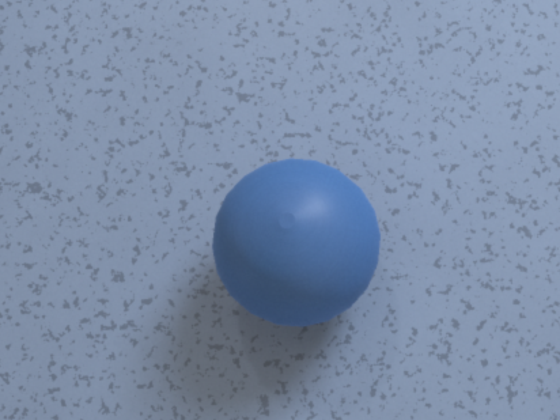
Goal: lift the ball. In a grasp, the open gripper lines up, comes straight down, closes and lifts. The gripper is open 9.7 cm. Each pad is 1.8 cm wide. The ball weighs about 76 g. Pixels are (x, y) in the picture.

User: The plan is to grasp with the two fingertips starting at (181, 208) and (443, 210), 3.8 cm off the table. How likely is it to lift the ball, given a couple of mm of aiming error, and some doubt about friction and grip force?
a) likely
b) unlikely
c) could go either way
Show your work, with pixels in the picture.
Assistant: Way in: clear.
The fingers overlap it by 2.4 cm from their tips.
Width at the pads: 5.7 cm
Once gripped, the pads press on it about 15° from head-on.
Weight: about 76 g
Center of mass: (296, 242), 1.1 cm horizontally from the middle of where it's gripped
The pads can hold that.
Answer: a
